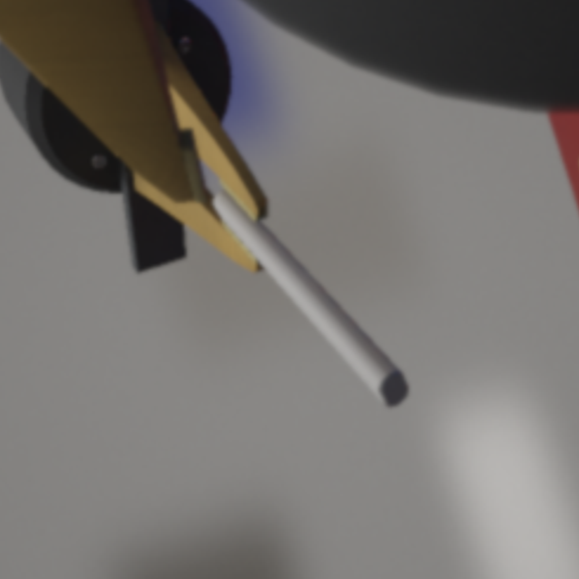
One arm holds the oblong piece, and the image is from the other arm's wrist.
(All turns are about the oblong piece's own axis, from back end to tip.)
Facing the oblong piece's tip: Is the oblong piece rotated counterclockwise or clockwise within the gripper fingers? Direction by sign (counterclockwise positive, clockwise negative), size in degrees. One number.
+23.6
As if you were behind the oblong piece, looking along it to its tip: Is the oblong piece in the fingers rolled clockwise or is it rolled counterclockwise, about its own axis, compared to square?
clockwise
